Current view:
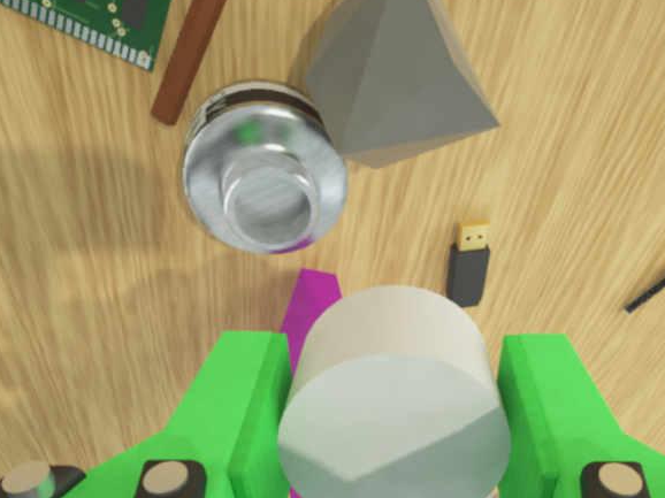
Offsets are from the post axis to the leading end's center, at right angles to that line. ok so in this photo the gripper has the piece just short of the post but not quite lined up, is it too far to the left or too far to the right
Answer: too far to the right
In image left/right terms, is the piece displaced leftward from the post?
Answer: No
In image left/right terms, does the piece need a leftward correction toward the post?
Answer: Yes
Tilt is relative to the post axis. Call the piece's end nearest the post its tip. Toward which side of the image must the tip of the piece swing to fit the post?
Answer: Left
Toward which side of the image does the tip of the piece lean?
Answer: Right
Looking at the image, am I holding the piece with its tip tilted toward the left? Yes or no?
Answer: No
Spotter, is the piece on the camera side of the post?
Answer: Yes
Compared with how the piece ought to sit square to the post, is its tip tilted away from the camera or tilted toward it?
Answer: Away from the camera
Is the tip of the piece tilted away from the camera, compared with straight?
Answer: Yes
